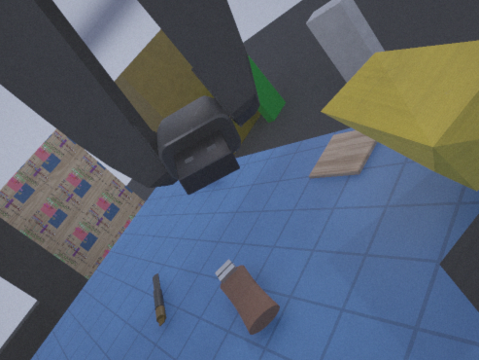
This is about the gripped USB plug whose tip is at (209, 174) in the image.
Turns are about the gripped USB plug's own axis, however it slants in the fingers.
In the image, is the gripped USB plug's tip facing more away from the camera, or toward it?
Toward
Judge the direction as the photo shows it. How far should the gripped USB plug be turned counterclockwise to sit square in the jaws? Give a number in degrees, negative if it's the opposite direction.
14
